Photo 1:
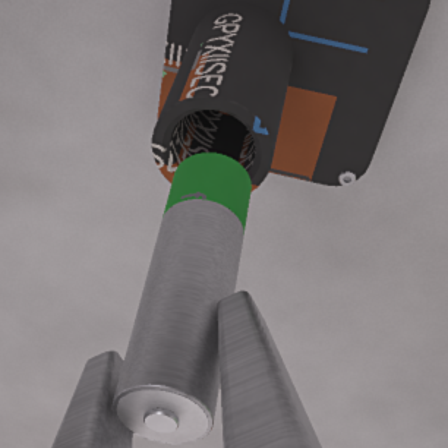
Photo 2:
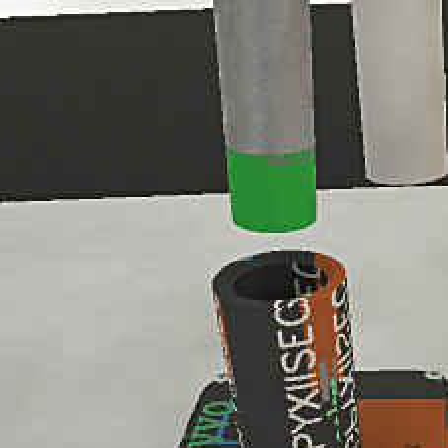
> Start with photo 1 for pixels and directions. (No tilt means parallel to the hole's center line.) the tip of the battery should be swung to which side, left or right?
right
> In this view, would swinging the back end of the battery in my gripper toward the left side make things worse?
No
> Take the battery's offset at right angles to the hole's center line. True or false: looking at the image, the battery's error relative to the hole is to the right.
True
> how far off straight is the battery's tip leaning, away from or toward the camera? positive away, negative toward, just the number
-3°
